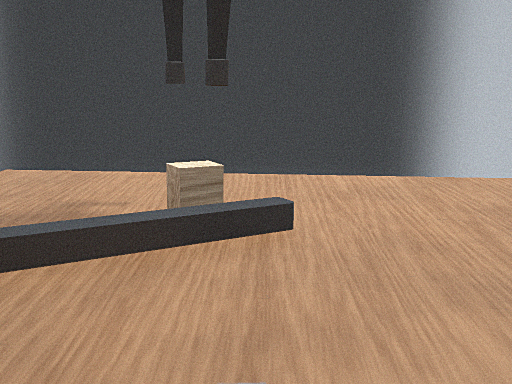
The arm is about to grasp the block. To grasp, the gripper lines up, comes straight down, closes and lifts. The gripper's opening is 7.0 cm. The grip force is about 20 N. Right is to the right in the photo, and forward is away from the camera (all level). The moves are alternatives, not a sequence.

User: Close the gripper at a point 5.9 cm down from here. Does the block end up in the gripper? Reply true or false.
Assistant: true

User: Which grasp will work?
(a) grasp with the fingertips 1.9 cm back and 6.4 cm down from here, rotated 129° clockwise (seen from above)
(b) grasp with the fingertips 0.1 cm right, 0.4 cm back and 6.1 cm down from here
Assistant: (b)

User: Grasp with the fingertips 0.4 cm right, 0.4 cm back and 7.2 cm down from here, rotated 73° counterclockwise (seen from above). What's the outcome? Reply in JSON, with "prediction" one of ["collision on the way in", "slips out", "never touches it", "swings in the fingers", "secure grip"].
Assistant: {"prediction": "secure grip"}

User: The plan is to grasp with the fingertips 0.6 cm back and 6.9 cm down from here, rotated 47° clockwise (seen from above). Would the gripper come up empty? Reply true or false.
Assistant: false

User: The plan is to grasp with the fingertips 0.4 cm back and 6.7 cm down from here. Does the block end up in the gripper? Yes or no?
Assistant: Yes

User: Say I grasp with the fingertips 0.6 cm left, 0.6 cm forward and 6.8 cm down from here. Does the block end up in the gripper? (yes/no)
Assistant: yes
